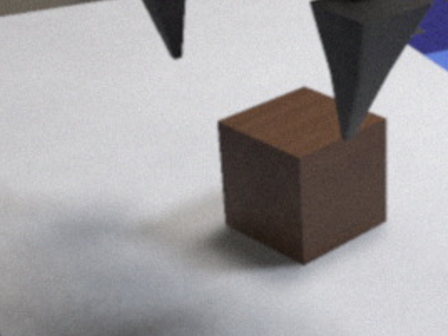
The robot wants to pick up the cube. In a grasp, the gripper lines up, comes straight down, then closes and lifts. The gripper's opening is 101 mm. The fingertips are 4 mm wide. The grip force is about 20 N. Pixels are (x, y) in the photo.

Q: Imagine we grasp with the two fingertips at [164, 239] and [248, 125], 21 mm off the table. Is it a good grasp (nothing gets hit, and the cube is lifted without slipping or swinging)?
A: No.
